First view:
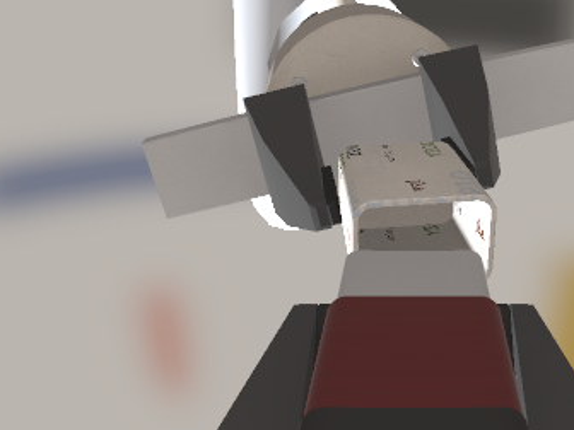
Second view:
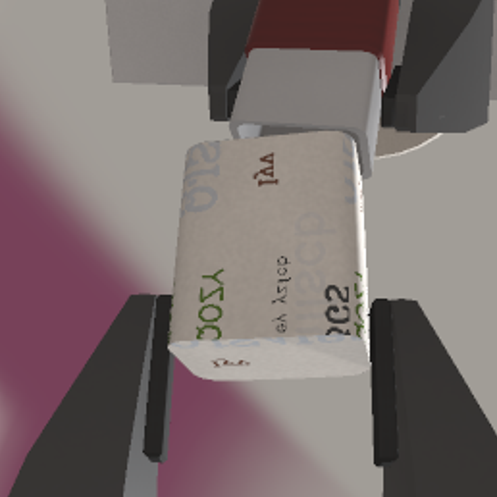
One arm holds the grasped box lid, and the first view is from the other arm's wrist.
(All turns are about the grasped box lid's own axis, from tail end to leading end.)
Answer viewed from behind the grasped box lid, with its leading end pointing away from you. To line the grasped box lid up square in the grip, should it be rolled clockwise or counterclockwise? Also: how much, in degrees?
11° clockwise
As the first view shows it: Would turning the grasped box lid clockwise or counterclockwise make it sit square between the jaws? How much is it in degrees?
11° counterclockwise
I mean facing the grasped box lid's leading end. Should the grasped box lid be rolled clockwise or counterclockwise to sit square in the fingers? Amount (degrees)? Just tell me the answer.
11° counterclockwise
